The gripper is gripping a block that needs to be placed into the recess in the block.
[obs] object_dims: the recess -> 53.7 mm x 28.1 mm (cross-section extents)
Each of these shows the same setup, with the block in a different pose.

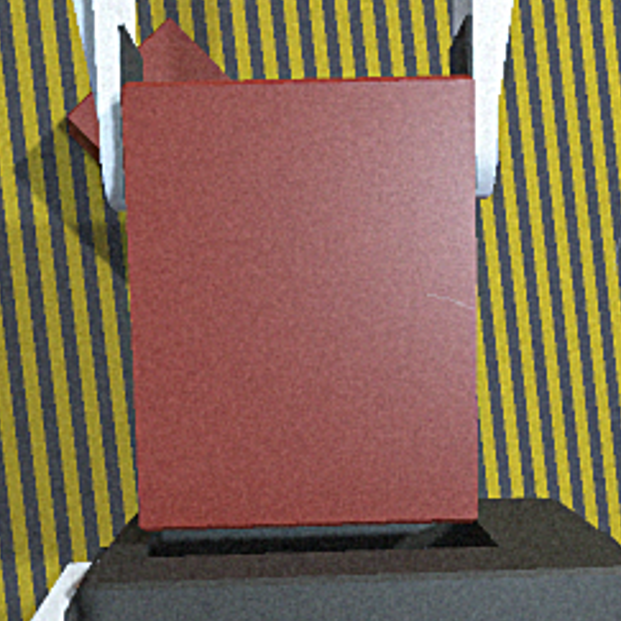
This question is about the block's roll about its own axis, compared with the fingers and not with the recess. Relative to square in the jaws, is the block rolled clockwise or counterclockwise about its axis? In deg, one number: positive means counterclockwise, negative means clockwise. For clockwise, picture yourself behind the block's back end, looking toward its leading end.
0

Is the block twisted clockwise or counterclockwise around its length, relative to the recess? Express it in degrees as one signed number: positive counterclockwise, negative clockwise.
0

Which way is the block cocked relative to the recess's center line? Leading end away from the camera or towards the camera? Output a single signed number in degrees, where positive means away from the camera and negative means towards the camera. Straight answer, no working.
3

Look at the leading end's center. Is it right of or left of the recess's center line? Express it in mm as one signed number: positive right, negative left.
-1
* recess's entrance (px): (316, 532)
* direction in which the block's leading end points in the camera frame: [0.02, 0.99, 0.11]

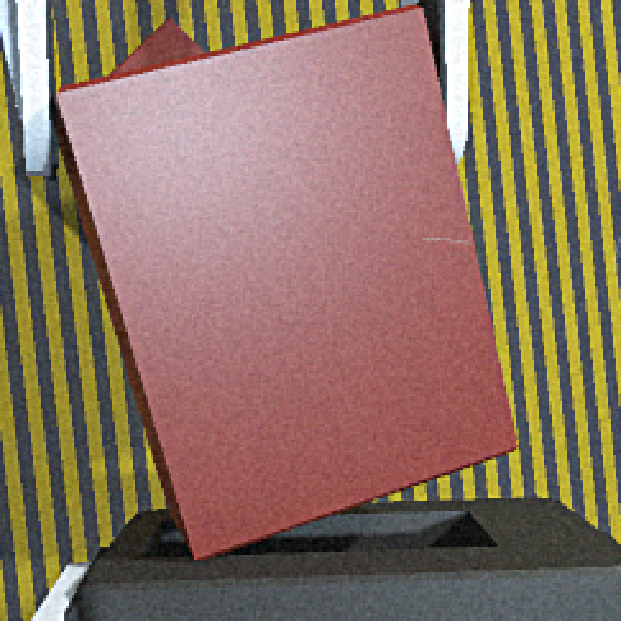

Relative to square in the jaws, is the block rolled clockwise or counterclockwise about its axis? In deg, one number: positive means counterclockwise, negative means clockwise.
1

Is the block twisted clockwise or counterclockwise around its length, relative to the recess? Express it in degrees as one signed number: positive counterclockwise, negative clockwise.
14

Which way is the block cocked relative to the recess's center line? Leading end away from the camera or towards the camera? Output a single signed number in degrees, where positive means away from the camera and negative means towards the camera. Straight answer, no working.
9

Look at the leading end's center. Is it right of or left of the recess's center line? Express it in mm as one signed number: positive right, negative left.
4
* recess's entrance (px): (316, 532)
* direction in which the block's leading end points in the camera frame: [0.25, 0.95, 0.21]

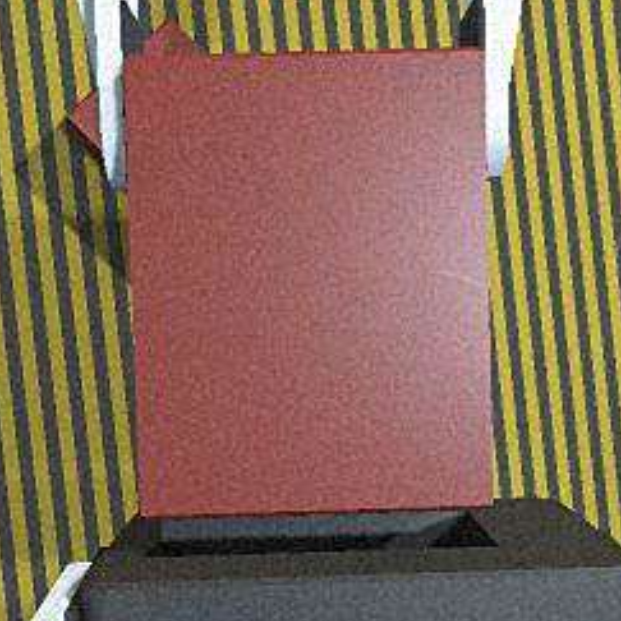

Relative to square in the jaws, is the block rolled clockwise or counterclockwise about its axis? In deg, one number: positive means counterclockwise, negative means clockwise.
0

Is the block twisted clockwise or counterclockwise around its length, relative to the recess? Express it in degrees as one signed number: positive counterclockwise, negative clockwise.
0

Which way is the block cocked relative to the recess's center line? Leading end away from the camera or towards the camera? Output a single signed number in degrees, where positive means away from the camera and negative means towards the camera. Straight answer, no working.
0

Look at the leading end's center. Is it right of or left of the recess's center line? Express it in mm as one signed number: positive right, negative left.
0
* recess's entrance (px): (316, 532)
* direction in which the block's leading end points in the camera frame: [0.03, 1.00, 0.06]

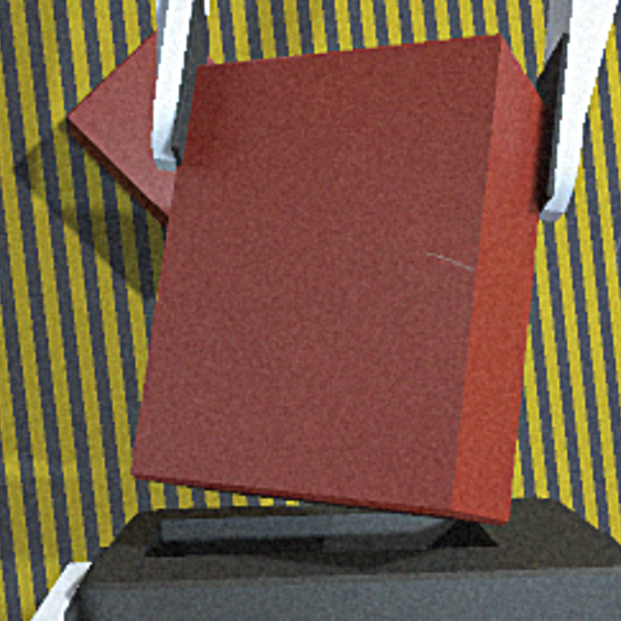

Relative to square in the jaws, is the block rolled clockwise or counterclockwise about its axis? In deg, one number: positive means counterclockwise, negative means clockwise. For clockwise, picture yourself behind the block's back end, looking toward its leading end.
-28

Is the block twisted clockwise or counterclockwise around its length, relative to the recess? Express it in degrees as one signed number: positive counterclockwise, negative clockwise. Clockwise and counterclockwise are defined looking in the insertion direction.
-28

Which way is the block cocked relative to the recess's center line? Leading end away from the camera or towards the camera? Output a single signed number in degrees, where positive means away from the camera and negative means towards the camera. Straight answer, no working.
-12

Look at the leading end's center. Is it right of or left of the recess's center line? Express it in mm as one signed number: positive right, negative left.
0
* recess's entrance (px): (316, 532)
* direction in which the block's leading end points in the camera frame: [-0.13, 0.98, -0.14]

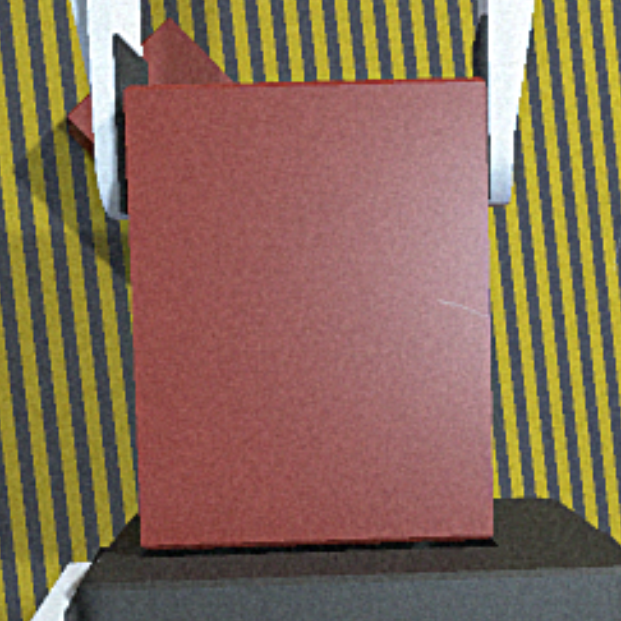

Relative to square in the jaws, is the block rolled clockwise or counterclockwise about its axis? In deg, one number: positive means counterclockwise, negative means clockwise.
5

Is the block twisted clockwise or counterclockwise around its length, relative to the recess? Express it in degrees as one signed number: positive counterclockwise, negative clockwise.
0

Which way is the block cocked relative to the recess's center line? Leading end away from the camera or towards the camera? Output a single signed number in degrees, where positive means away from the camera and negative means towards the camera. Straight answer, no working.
0

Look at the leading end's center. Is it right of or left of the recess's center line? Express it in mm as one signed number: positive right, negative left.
0
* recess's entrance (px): (316, 532)
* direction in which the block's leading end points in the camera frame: [0.03, 1.00, 0.06]
